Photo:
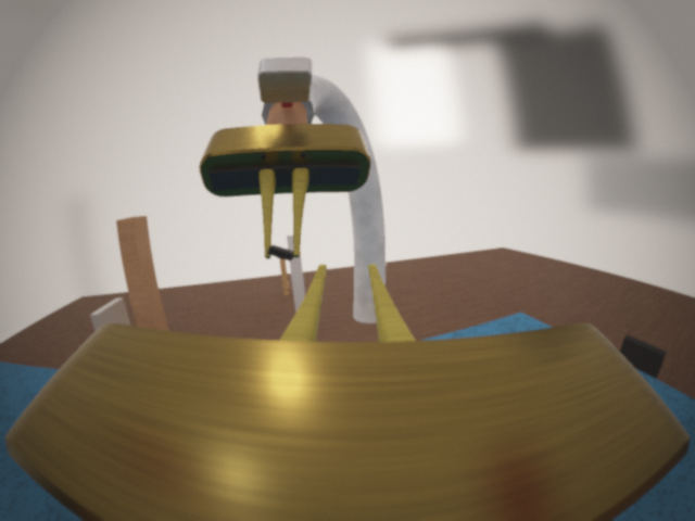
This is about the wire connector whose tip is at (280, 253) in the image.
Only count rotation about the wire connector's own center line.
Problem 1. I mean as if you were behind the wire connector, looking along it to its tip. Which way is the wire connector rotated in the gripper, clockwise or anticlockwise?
anticlockwise

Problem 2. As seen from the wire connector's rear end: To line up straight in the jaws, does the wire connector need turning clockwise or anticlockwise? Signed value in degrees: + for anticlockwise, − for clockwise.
-20

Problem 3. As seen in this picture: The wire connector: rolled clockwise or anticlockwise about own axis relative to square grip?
clockwise

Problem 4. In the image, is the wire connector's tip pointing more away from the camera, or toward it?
toward
